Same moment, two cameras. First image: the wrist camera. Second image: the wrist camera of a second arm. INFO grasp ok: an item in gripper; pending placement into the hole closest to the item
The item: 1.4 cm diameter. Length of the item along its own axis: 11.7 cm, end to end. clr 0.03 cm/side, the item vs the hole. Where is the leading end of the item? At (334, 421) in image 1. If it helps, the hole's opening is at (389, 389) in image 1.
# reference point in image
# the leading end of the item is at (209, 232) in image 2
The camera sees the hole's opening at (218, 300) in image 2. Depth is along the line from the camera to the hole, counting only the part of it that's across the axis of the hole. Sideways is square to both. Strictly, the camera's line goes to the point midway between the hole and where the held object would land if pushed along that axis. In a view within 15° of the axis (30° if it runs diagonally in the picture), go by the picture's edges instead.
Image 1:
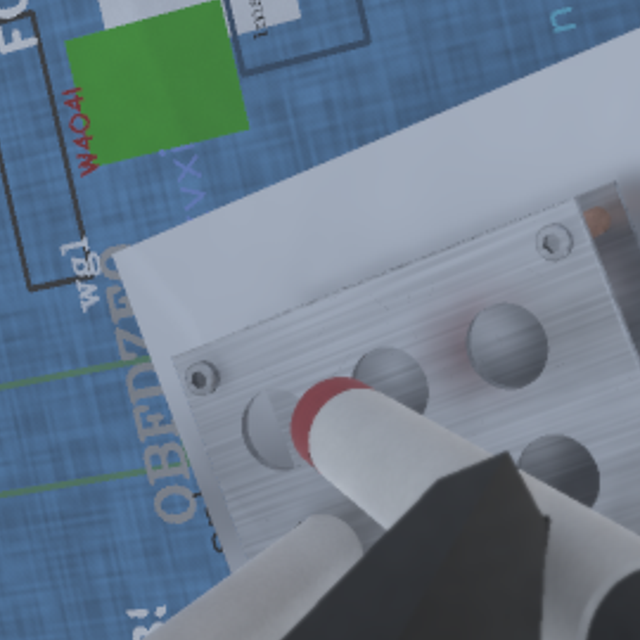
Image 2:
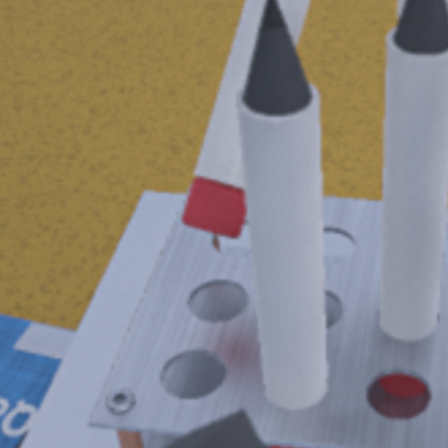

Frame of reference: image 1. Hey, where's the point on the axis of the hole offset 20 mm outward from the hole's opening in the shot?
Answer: (329, 425)

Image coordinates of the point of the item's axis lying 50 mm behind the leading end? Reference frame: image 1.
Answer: (449, 500)

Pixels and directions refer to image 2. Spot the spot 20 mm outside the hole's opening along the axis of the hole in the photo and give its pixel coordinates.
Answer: (210, 239)

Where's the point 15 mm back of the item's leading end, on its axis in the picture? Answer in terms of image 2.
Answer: (228, 169)

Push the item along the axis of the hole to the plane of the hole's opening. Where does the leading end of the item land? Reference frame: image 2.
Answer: (218, 295)

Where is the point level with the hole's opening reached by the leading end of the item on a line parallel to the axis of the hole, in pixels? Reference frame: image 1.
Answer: (396, 383)

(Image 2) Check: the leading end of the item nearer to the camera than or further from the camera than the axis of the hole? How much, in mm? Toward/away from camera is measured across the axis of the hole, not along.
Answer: Further, 2 mm

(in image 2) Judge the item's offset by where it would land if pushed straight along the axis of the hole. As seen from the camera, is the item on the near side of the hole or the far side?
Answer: far

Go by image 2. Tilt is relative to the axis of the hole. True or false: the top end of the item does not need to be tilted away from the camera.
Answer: True

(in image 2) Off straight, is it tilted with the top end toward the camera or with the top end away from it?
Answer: Top away

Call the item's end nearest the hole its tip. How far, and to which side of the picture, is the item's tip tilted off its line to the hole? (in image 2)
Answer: 23.7° to the left

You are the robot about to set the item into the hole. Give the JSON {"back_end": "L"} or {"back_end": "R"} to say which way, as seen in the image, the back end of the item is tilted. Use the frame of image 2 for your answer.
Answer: {"back_end": "R"}
